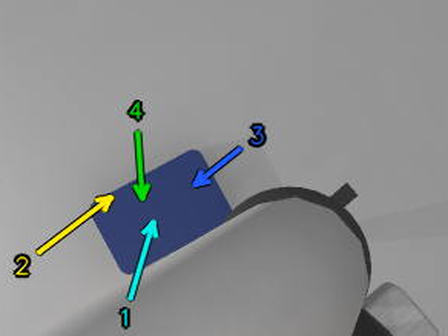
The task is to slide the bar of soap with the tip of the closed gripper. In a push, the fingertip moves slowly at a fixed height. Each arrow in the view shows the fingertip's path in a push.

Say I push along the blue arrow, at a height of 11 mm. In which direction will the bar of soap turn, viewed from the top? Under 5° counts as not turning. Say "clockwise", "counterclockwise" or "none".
none

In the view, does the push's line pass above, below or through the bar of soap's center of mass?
Through it
